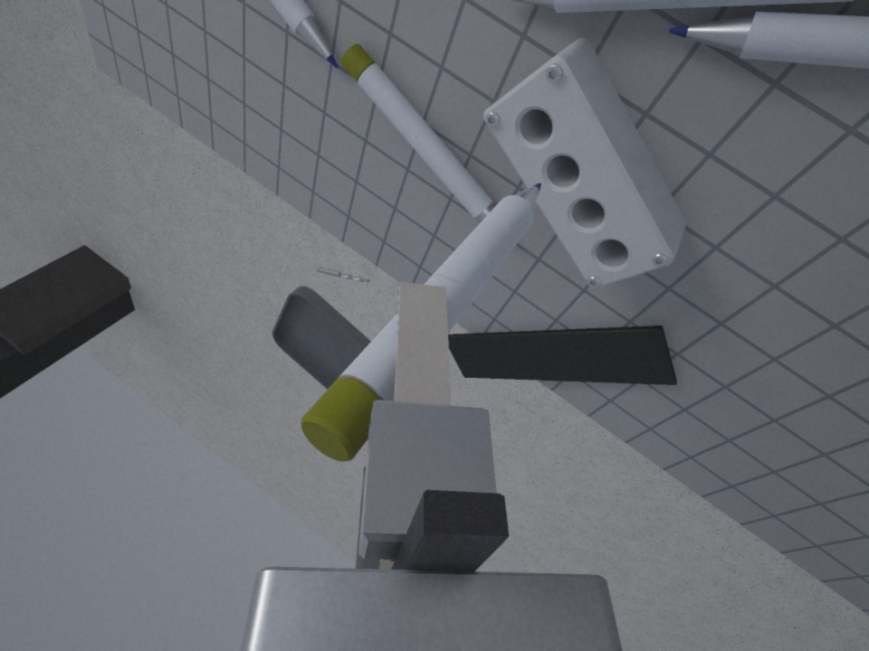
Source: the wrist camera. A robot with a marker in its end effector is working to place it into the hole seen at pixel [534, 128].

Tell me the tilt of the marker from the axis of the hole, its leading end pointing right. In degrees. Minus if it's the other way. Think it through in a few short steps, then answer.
Leading end at (539, 184)
50 mm back along its center line: (493, 239)
If it were straight, that would be at (490, 241)
The difference has a component of 2.2 px right
At about 2.61 px/mm, that's 2.2 / 2.61 = 0.8 mm
Its tail end leans asin(0.8 / 50) = 1° that way, so its leading end points left
Answer: -1

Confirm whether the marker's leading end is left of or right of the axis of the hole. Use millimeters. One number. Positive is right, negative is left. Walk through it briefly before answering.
Leading end at (539, 184), hole at (534, 128)
Gap along the axis ≈ 26.5 mm
Pushed straight in, it lands at (559, 160)
Its miss has a component of 30.4 px right
Scale that way ≈ 2.1 px/mm
Offset = 30.4 / 2.1 = 14.5 mm
Answer: 14.5

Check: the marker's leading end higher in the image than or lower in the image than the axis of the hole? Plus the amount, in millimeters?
12.1 mm lower

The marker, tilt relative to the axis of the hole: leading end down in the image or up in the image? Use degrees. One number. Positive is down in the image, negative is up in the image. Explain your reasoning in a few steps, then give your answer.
Leading end at (539, 184)
50 mm back along its center line: (493, 239)
If it were straight, that would be at (490, 241)
The difference has a component of 2.4 px up in the image
At about 2.31 px/mm, that's 2.4 / 2.31 = 1.0 mm
Its tail end leans asin(1.0 / 50) = 1° that way, so its leading end points down in the image
Answer: 1
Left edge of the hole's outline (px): (518, 125)
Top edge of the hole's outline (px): (537, 110)
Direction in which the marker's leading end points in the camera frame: [0.48, -0.60, 0.64]
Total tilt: 2°
